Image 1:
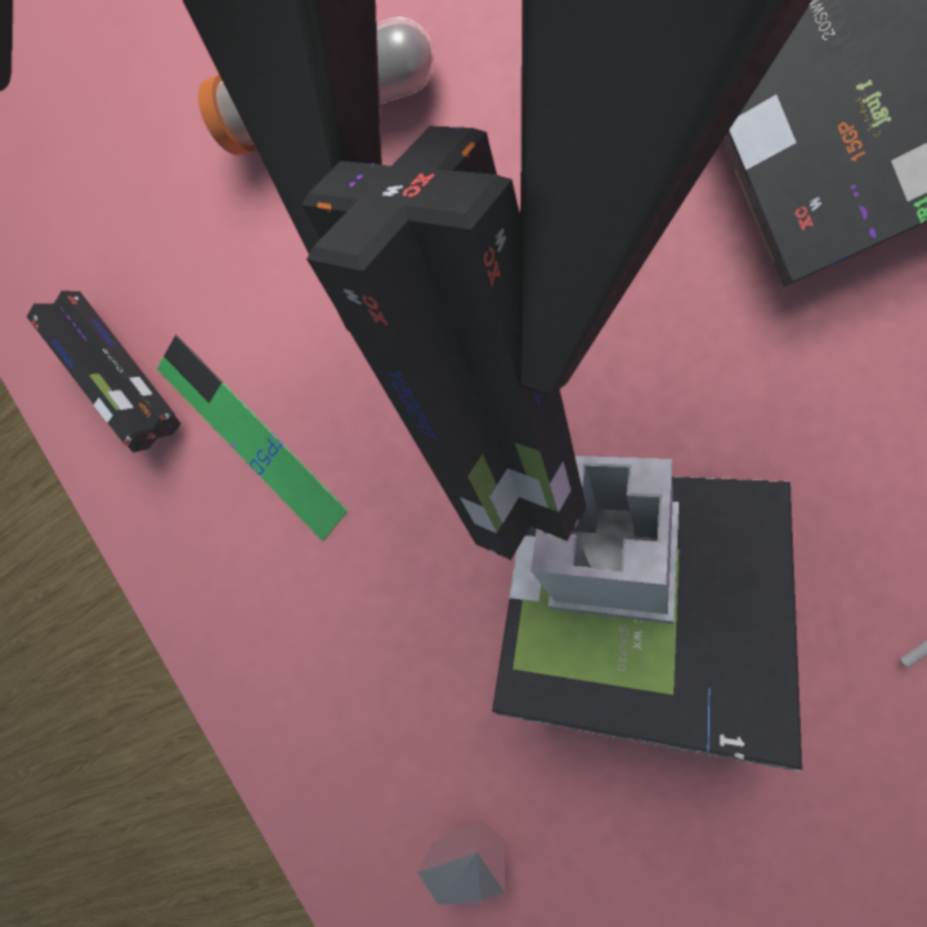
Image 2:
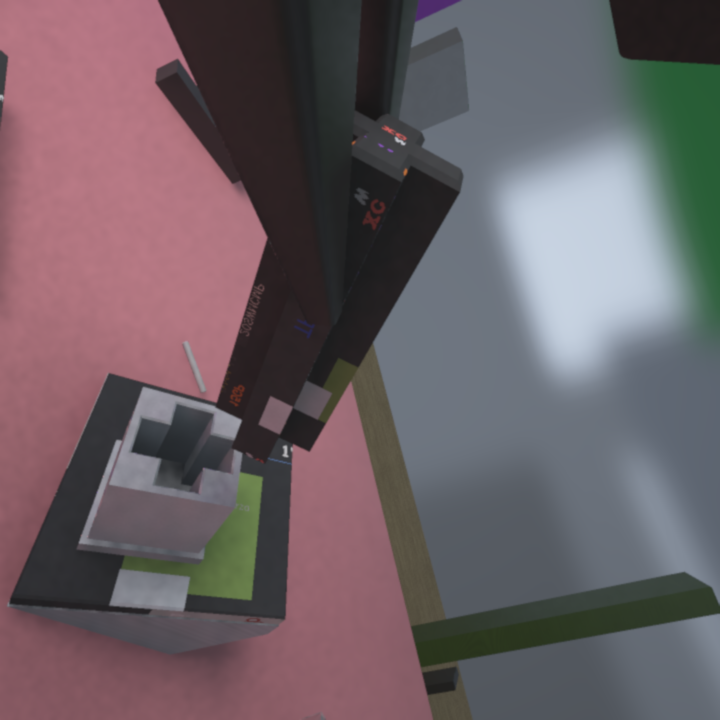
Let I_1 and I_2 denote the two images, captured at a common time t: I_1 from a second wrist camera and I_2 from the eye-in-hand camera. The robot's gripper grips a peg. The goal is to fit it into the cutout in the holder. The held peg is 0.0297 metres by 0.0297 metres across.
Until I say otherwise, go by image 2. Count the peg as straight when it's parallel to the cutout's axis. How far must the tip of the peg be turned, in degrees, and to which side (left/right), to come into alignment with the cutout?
8 degrees, left
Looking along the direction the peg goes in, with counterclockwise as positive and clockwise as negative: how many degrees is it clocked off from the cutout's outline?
-19°
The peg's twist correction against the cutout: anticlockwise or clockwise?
The twist correction is anticlockwise.
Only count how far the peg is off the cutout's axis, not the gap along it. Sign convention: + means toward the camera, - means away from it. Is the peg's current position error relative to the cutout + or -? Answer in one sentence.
The error is +.
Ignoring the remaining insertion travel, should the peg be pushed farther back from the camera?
Yes.
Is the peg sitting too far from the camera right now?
No
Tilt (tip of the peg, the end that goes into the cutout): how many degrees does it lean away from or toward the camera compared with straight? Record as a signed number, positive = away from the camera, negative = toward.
2°
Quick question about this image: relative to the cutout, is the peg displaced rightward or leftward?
It's displaced rightward.
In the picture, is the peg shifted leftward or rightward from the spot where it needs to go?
It's shifted rightward.
